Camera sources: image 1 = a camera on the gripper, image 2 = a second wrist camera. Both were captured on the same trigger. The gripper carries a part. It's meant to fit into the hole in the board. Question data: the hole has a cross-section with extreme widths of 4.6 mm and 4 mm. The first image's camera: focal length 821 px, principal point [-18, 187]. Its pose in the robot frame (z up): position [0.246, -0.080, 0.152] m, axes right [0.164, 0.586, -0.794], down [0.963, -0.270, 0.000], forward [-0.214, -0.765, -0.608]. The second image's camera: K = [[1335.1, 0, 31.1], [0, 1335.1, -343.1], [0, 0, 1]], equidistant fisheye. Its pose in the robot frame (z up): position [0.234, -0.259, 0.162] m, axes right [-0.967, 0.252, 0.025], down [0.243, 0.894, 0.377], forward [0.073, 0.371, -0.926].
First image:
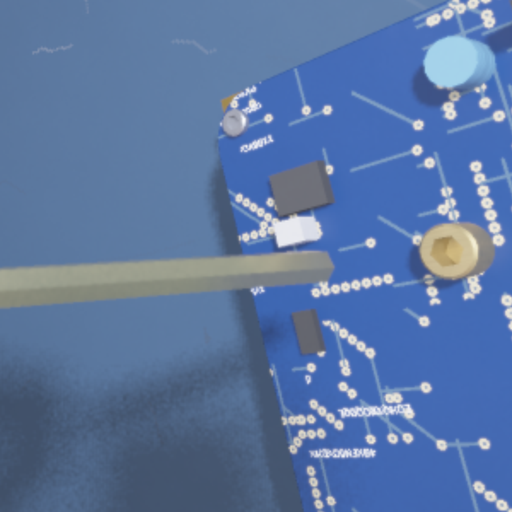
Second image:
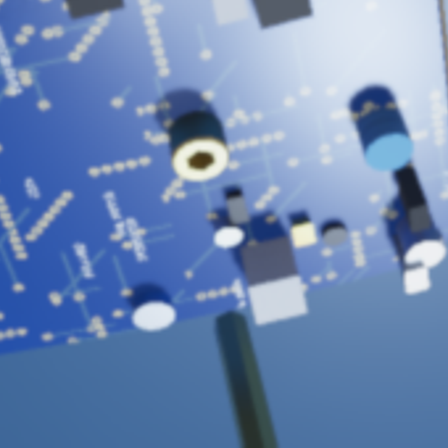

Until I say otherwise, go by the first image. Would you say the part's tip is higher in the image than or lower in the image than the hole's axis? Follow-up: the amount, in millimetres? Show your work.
Tip at [321, 266], hole at [446, 251]
Gap along the axis ≈ 29.5 mm
Pushed straight in, it lands at [435, 253]
Its miss has a component of 1.2 px toward the bottom of the picture
Scale that way ≈ 7.26 px/mm
Offset = 1.2 / 7.26 = 0.2 mm
Final answer: 0.2 mm lower
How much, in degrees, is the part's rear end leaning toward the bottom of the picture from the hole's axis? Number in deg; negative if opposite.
-2
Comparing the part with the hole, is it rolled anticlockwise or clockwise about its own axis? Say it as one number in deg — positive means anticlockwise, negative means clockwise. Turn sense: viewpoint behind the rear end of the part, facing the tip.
-16
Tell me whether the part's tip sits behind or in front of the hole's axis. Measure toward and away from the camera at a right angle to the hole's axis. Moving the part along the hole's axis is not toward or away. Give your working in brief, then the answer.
The first image: tip at [321, 266], hole at [446, 251]
The second image: tip at [229, 321], hole at [201, 160]
Let g be the gap along the axis, d the offset away from the first image's camera, and s the offset downward in the first image
s ≈ 0.2 mm
In the first image it looks 13.1 mm out along the axis: 0.4 g + 0.92 d = 13.1
In the second image it looks 19.6 mm out along the axis: 0.7 g - 0.71 d - 0.03 s = 19.6
Solving: g = 29.5 mm, d = 1.4 mm
Final answer: Behind
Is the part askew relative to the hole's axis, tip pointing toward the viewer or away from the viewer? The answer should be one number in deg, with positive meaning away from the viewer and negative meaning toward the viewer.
-9
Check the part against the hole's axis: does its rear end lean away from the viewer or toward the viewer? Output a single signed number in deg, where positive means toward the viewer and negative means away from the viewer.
-9
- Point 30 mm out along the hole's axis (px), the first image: [330, 263]
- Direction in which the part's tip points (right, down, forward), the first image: [0.88, 0.00, 0.47]
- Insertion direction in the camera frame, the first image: [0.79, 0.00, 0.61]
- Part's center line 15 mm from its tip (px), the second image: [249, 408]
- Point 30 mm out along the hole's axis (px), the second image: [232, 332]
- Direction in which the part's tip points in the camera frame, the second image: [-0.03, -0.22, 0.98]
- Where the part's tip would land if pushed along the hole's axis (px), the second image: [198, 153]
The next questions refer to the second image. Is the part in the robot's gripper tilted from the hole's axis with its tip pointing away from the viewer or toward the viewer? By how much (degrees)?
9 deg away
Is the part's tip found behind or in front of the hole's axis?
In front
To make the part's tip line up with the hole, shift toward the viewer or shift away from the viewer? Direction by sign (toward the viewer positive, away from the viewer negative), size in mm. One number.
-1.5
